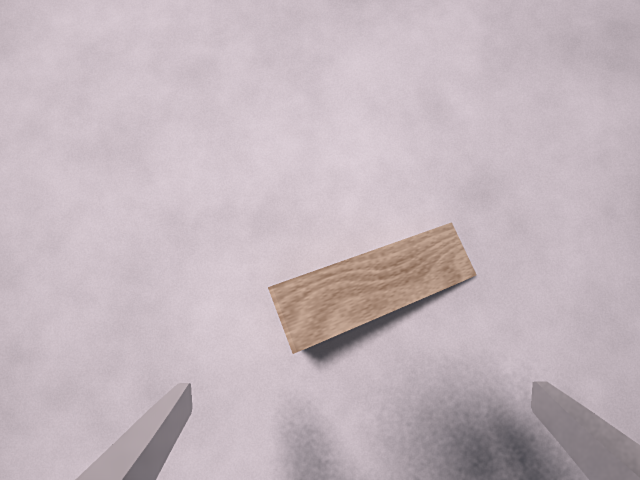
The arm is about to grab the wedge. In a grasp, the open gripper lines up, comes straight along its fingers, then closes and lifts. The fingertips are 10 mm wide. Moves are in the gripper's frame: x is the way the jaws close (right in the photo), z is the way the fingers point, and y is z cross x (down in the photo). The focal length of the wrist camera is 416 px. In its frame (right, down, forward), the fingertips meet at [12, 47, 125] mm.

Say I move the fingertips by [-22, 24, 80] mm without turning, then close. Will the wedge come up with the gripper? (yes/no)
no
